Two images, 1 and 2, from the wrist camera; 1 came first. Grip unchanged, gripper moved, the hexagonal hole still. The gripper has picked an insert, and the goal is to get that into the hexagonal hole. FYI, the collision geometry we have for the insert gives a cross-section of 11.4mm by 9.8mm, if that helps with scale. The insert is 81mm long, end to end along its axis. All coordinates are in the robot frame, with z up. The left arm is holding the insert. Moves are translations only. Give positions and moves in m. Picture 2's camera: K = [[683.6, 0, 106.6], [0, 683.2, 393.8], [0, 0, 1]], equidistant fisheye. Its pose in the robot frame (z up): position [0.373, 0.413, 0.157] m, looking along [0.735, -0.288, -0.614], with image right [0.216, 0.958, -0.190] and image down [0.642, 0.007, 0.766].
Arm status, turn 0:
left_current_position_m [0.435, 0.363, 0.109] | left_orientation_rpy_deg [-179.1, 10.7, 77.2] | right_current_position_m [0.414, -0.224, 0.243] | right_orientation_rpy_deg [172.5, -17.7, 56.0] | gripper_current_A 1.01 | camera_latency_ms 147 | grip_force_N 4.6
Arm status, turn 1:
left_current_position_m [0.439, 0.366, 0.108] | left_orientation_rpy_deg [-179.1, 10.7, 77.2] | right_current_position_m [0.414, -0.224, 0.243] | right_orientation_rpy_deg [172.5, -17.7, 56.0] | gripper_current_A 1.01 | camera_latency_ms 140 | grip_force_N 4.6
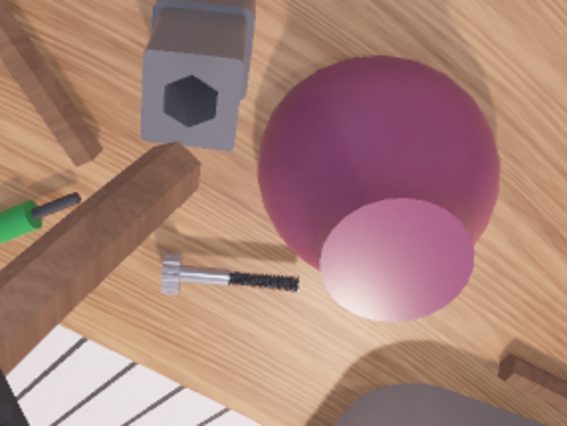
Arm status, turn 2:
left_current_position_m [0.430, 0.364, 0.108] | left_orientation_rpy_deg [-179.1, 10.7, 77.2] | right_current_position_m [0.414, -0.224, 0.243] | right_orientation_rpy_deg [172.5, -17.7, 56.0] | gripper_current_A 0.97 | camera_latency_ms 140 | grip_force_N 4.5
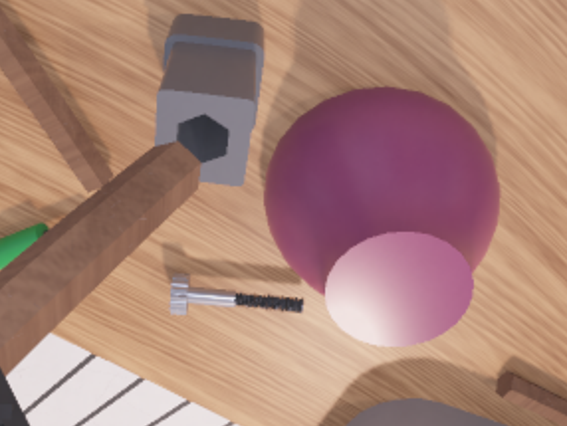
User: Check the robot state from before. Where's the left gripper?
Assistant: [0.430, 0.364, 0.108]

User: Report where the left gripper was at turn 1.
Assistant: [0.439, 0.366, 0.108]
